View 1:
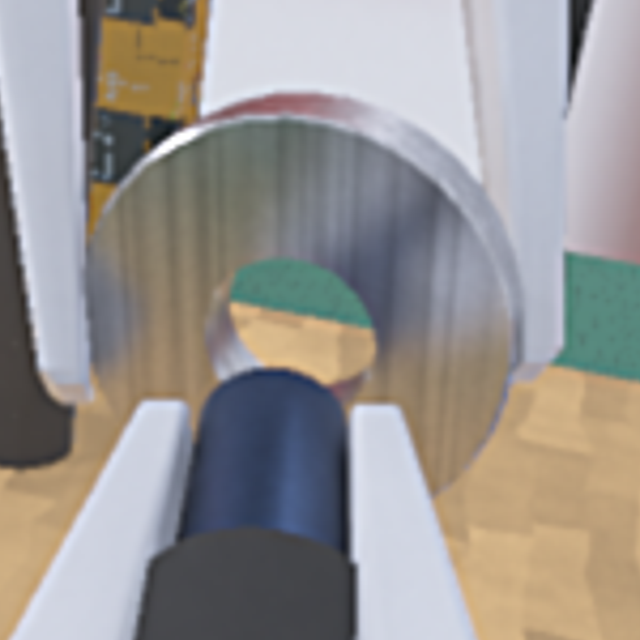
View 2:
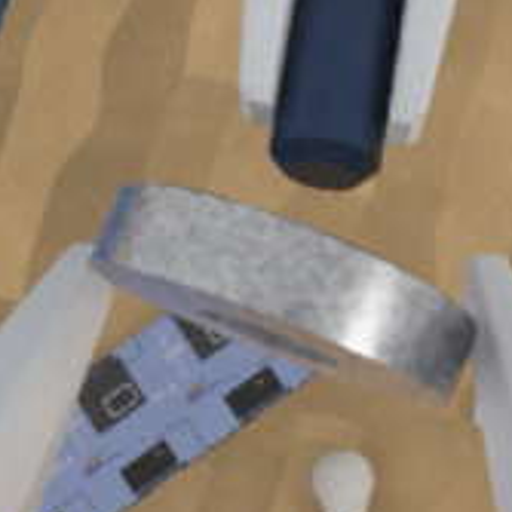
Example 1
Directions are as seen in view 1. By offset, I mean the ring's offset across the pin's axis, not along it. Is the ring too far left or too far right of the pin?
right

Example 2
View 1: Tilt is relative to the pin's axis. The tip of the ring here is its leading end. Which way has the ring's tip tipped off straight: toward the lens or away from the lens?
Toward the lens, by 2°.

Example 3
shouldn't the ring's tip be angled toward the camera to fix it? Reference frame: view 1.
no

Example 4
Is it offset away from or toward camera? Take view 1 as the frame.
Toward

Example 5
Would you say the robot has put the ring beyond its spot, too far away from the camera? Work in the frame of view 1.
No

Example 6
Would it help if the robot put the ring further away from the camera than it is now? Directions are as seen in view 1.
Yes

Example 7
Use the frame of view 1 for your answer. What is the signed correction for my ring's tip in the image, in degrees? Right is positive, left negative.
12°
